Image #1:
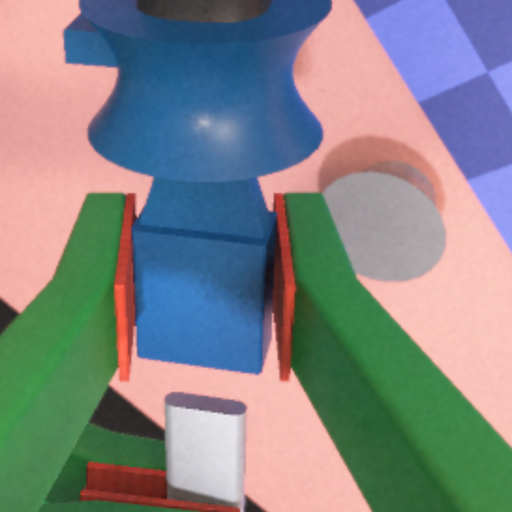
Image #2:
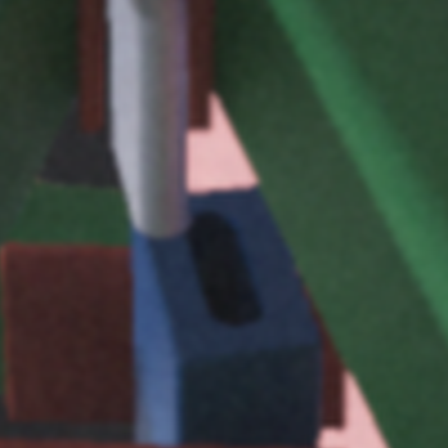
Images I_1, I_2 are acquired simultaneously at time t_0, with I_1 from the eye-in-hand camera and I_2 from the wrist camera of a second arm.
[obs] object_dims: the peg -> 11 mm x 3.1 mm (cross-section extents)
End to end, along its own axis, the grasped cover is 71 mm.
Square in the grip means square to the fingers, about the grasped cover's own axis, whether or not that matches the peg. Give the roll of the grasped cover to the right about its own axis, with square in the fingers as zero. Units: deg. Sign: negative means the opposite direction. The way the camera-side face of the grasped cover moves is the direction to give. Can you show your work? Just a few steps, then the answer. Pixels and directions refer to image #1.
Across its leading end, its midline runs from (144,340) to (266,357)
Square in the fingers, that would run from (142,348) to (267,348)
So it's rolled about 13° to the left
Answer: -13

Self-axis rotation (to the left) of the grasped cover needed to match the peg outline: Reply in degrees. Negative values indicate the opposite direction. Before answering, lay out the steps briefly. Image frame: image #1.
Across its leading end, its midline runs from (144,340) to (266,357)
Matched to the peg, that would run from (144,340) to (266,357)
So it's rolled about 0°
Answer: 0

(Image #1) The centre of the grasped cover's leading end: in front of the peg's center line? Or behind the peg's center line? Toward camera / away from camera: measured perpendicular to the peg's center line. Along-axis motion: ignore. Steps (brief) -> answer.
Image #1: leading end at (205,348), peg at (205,403)
Image #2: leading end at (223,266), peg at (150,181)
Let g be the gap along the axis, d the offset away from image #1's camera, and s the offset to the right in image #1
s ≈ -0.1 mm
In image #1 it looks 7.1 mm out along the axis: 0.77 g + 0.64 d = 7.1
In image #2 it looks 4.1 mm across the axis (right is positive): 1.0 d + 0.08 s = 4.1
Solving: g = 5.8 mm, d = 4.1 mm
Answer: behind

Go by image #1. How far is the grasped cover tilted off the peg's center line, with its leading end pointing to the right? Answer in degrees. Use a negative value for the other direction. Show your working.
Leading end at (205,348)
30 mm back along its center line: (205,138)
If it were straight, that would be at (205,138)
The difference has a component of 0.0 px to the right
At about 8.74 px/mm, that's 0.0 / 8.74 = 0.0 mm
Its tail end leans asin(0.0 / 30) = 0° that way
Answer: 0

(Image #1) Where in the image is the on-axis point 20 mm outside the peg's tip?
(205,273)

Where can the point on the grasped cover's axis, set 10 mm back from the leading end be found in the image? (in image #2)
(223,404)

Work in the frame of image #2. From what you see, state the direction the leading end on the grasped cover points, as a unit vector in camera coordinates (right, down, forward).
[-0.01, -0.90, -0.44]

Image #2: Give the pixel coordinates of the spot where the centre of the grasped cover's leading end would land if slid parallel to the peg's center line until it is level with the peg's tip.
(223,183)

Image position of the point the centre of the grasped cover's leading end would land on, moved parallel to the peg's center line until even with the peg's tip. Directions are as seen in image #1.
(205,383)
